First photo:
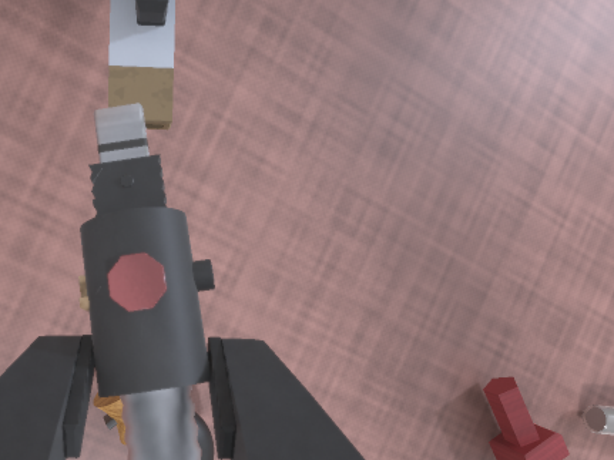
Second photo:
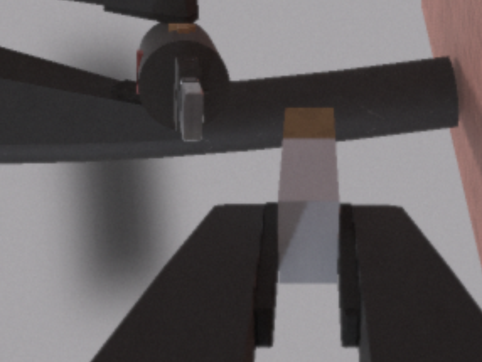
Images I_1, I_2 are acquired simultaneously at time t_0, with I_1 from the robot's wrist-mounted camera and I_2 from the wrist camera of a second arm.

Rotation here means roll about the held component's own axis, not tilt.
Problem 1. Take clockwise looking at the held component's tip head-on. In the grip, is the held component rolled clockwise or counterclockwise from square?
Clockwise
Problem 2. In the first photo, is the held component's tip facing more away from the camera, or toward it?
Away
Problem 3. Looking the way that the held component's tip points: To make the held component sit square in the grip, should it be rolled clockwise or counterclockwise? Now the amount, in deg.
Clockwise, 4.3°
